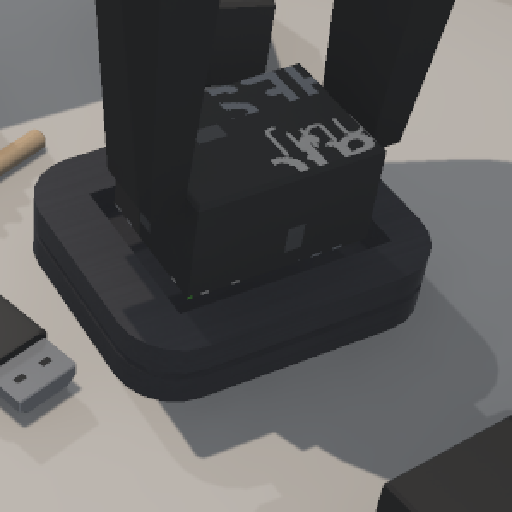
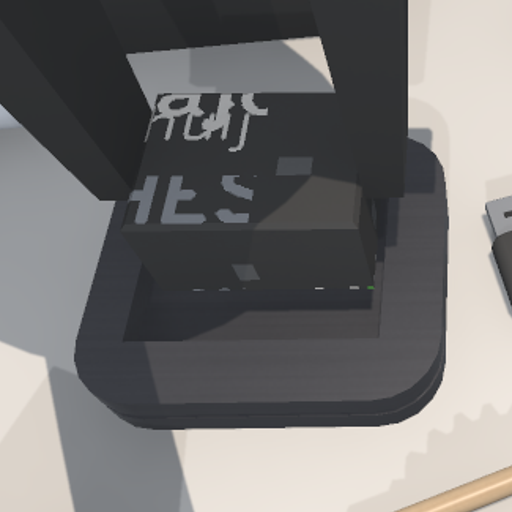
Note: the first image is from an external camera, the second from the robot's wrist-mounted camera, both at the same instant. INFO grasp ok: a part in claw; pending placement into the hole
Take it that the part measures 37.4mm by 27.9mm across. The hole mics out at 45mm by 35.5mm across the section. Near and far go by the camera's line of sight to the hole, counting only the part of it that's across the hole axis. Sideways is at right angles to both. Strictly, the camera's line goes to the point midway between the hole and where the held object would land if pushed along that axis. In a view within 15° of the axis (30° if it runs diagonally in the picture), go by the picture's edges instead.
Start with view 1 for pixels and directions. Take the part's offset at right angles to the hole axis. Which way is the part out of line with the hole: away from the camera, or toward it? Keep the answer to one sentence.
It is out of line toward the camera.
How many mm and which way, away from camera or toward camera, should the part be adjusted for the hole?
5.0 mm away from the camera.
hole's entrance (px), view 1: [237, 217]
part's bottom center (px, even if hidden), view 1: [237, 224]
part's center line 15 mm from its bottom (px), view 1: [247, 163]
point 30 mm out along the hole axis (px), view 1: [256, 92]
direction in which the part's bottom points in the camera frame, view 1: [0.03, 0.70, 0.71]
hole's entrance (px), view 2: [265, 250]
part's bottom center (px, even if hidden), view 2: [280, 224]
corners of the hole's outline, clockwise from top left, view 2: [164, 173], [390, 171], [379, 338], [122, 341]
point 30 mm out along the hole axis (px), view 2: [222, 159]
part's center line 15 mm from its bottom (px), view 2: [261, 180]
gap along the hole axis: 2.8 mm
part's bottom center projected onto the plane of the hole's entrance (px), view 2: [283, 231]
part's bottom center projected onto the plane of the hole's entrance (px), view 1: [236, 234]
